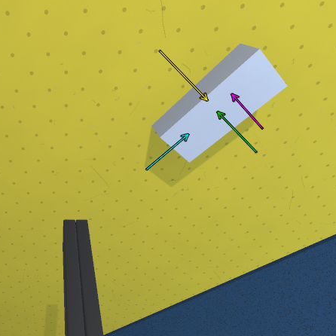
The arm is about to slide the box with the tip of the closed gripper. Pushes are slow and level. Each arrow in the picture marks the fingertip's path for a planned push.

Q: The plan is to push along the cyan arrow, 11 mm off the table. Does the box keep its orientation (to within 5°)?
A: Yes
